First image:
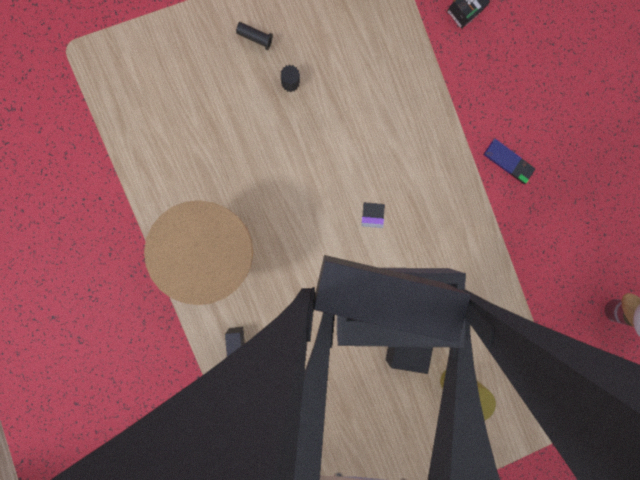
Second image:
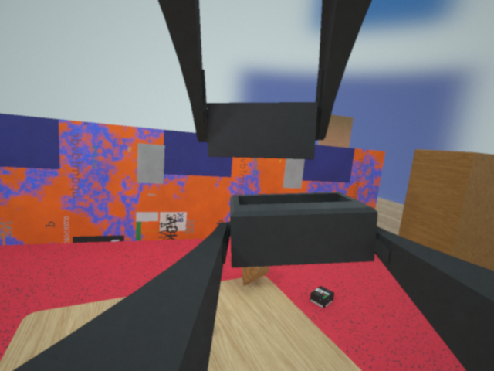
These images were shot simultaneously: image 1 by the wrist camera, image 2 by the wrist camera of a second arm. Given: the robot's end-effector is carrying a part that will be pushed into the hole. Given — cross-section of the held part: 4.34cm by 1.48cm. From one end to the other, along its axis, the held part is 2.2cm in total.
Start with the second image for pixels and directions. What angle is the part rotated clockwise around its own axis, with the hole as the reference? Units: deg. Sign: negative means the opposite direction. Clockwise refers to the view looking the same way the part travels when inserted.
12.9
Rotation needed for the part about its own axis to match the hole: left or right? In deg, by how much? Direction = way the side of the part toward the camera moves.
12.9° right
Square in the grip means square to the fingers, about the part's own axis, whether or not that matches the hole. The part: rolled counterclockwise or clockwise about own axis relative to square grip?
Clockwise
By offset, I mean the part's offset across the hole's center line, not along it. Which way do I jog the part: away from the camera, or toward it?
toward
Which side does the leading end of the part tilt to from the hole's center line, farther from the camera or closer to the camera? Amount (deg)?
0.4° farther
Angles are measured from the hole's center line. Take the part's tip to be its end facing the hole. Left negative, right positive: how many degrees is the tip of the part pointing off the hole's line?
-1.8°
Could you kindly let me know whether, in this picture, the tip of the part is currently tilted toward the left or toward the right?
The tip is tilted toward the left.
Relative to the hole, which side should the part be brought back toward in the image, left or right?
Right
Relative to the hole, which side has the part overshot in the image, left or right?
Left
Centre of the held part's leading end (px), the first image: (378, 288)
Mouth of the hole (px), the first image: (401, 302)
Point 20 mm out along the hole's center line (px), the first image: (414, 315)
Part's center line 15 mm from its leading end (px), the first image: (387, 297)
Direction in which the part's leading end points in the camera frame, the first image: [0.00, -0.04, 1.00]
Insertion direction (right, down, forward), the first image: [0.03, -0.03, 1.00]
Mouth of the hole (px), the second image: (292, 198)
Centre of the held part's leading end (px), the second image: (261, 156)
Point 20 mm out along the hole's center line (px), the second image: (293, 149)
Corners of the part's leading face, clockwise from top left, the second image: (207, 156), (217, 154), (311, 156), (314, 159)
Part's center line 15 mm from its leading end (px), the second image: (262, 121)
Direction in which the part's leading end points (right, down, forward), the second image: [-0.01, 0.98, 0.18]
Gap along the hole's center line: 16.9 mm
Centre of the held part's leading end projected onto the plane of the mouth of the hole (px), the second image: (261, 195)
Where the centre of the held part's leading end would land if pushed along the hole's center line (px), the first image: (372, 281)
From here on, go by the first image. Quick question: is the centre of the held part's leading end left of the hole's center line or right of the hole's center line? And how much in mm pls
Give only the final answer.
11.8 mm left
